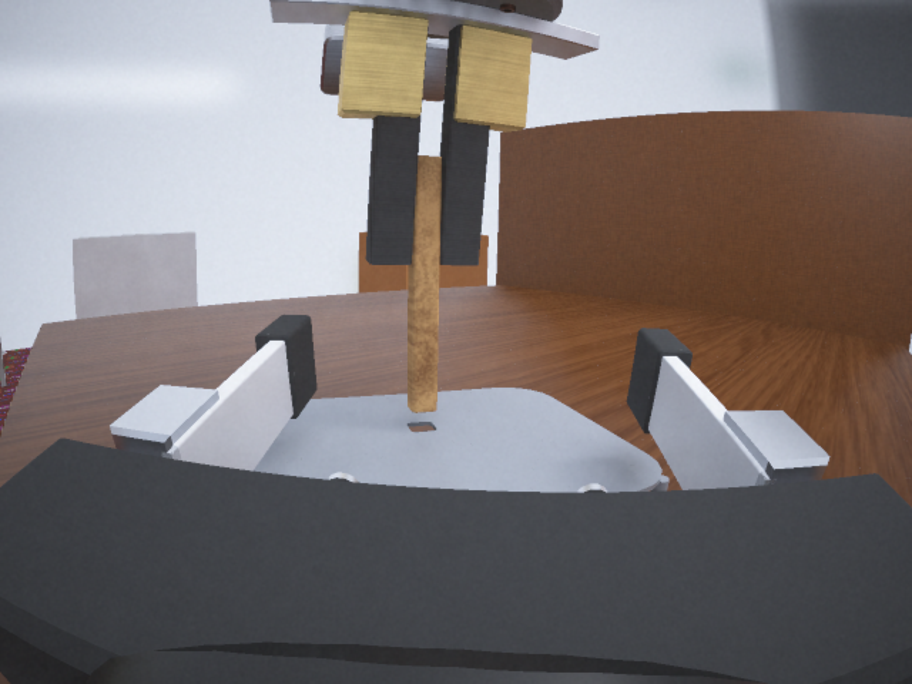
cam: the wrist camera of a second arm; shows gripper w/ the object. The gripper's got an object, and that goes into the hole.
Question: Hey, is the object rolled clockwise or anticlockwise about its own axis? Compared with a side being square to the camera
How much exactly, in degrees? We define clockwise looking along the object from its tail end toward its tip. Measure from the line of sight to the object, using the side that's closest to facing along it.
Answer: 15.1° anticlockwise
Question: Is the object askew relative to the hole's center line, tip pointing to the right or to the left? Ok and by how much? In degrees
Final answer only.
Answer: 0.3° right
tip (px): (421, 408)
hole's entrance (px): (421, 426)
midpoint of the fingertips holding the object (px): (422, 262)
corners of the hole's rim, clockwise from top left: (405, 423), (430, 421), (438, 430), (412, 432)
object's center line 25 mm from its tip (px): (422, 336)
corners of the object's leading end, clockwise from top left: (406, 405), (430, 403), (438, 411), (412, 413)
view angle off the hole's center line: 68.7°
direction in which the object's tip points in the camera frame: [-0.02, 0.98, 0.21]
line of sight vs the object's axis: 70.8°
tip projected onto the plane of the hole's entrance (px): (421, 426)
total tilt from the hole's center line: 0.3°
